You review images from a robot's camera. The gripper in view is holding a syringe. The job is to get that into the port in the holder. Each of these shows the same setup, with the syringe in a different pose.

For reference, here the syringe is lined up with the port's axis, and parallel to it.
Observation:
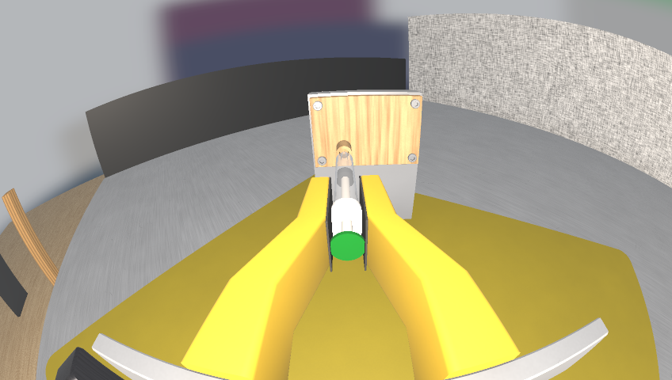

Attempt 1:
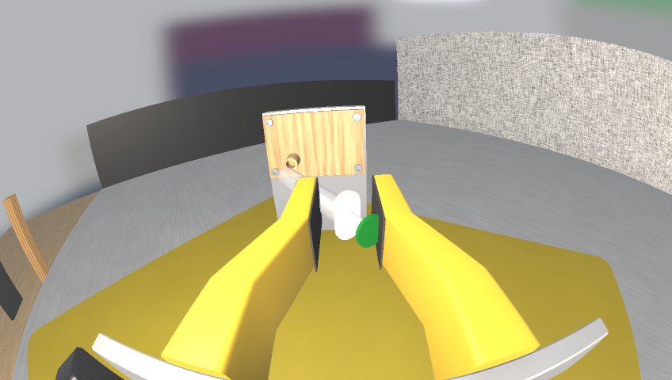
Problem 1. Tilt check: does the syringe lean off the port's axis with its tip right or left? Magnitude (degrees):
Left, 33.6°
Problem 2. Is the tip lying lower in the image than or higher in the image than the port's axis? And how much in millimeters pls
Higher, 2.8 mm
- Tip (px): (280, 171)

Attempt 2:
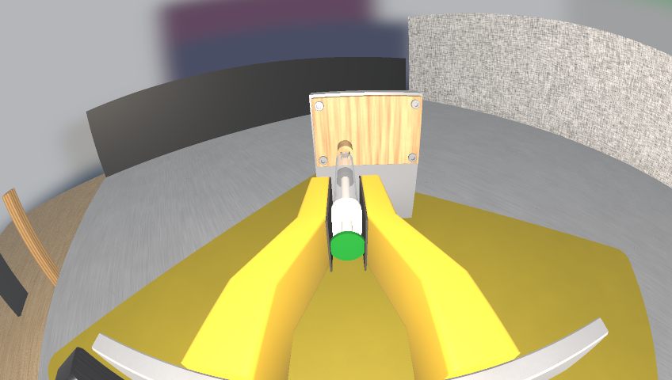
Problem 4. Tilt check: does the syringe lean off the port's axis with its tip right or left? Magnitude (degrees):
0.0°
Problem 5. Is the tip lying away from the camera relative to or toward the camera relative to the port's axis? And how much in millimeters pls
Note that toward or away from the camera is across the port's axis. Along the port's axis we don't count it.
Toward, 0.7 mm
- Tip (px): (344, 153)

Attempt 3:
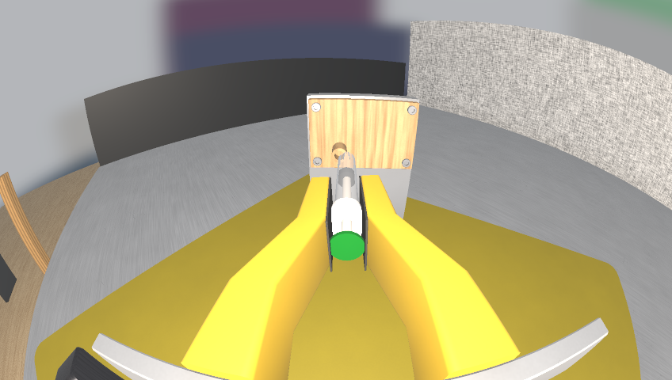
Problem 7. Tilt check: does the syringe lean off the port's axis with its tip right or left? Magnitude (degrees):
Right, 1.2°
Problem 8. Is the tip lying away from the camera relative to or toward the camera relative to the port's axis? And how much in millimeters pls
Toward, 2.1 mm
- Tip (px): (346, 154)

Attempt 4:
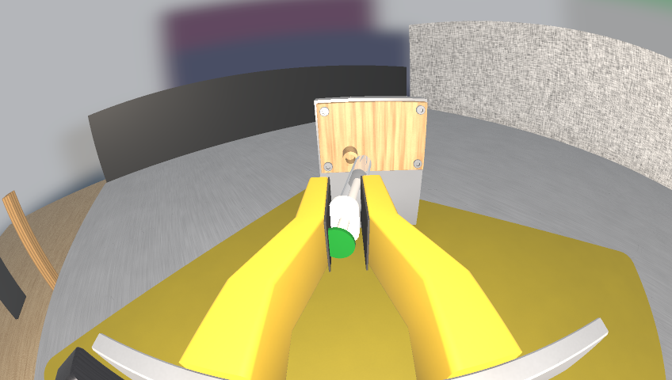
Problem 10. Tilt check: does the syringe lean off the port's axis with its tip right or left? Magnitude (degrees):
Right, 10.8°
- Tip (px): (364, 157)

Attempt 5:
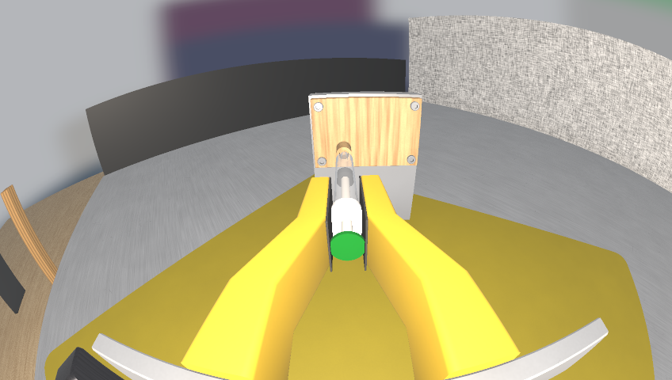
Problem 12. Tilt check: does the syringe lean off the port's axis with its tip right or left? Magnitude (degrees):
0.0°
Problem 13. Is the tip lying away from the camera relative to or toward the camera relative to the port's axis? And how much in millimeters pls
Toward, 1.3 mm
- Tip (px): (344, 153)
